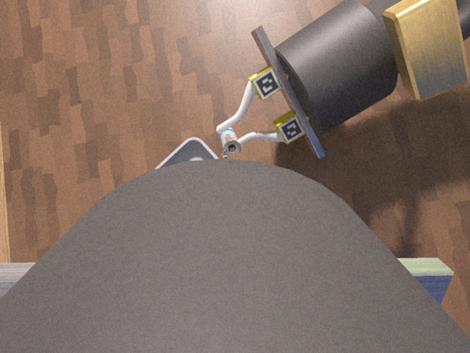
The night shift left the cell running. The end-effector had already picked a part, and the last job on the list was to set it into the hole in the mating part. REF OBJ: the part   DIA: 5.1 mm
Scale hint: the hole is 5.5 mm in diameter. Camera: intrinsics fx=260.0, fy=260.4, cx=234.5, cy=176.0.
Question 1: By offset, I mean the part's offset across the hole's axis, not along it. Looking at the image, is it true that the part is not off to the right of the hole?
Yes
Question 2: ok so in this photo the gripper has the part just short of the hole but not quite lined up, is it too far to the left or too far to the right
too far to the left
